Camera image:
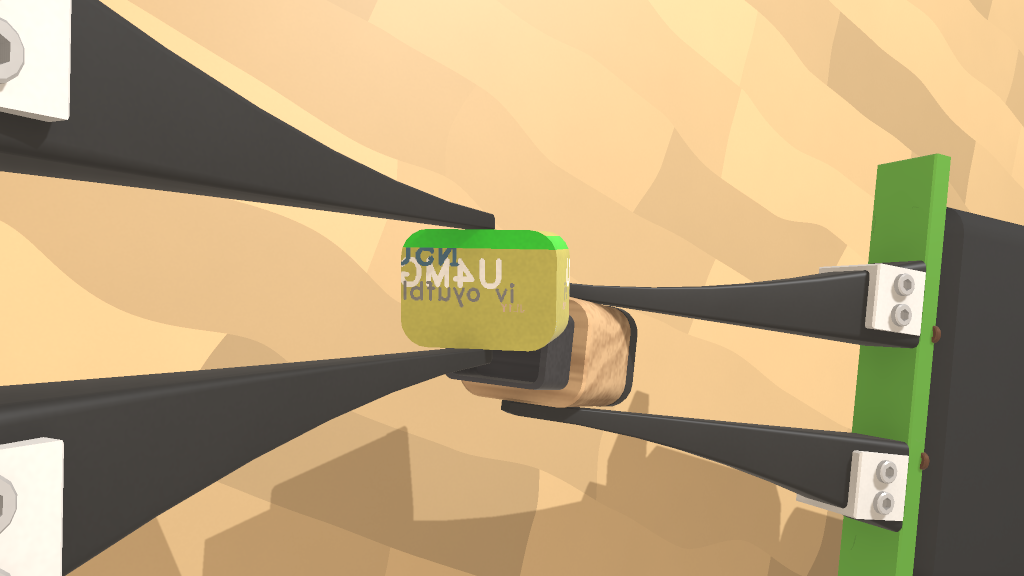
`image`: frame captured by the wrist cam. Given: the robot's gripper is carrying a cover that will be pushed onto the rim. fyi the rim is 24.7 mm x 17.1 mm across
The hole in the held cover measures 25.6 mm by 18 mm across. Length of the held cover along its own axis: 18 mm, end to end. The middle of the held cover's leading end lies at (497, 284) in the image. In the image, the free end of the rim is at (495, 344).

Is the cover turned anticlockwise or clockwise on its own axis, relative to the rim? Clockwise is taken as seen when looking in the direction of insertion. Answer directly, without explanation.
anticlockwise
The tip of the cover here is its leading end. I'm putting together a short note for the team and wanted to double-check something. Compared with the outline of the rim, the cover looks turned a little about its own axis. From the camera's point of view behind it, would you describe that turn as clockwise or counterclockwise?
Counterclockwise
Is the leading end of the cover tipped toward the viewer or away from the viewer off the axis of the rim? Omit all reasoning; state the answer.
away
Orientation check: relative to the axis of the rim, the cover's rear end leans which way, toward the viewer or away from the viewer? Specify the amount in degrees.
16 degrees toward
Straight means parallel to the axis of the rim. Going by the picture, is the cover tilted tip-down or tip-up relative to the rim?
tip-up
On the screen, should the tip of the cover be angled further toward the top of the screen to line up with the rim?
No
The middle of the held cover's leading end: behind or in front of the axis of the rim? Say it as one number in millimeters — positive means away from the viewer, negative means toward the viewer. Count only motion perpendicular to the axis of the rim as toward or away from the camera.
-0.9
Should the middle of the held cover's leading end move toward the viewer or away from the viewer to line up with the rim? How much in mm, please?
0.9 mm away
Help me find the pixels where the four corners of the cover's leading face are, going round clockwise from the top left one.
(428, 229), (570, 231), (568, 341), (427, 336)
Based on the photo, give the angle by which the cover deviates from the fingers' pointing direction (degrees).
17
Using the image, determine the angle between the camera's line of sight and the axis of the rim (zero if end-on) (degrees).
28
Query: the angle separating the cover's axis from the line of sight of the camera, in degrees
13
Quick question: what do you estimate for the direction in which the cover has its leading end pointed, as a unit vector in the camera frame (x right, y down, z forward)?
[0.19, -0.06, 0.98]
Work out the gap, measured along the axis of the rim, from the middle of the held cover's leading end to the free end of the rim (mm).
5.2
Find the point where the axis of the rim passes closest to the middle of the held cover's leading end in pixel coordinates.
(483, 343)
